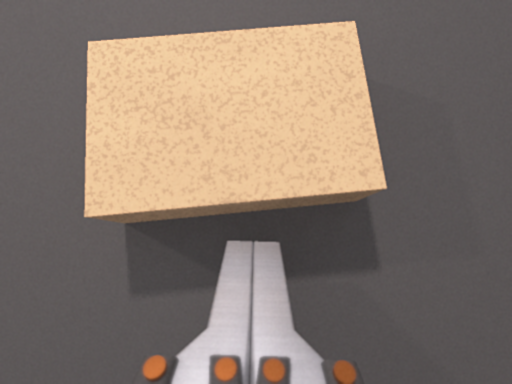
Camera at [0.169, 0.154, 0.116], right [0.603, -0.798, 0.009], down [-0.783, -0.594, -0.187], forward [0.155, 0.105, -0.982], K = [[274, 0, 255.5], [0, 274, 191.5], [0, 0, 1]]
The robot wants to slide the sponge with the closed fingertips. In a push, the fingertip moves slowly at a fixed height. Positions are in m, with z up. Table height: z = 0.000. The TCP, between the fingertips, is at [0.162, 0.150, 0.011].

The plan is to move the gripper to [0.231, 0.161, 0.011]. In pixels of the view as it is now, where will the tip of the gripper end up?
[330, 111]

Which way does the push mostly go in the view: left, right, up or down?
up

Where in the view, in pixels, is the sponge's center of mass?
[232, 128]

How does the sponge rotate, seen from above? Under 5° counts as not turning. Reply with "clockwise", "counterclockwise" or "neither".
counterclockwise

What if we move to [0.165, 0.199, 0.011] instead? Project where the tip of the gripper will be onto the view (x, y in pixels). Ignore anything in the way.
[157, 181]

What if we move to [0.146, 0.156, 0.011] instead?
[211, 290]

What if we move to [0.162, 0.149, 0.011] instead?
[253, 265]
